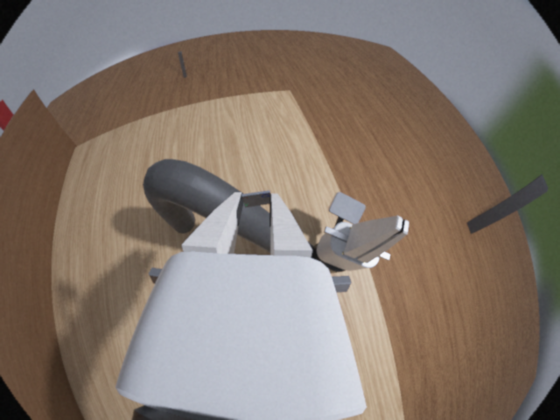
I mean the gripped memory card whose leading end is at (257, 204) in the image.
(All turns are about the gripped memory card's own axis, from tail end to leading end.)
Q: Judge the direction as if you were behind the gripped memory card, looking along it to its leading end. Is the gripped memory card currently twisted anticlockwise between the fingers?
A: yes
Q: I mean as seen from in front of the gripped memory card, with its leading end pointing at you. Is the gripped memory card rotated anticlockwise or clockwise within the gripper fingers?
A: clockwise
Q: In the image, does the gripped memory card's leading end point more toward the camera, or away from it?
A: away
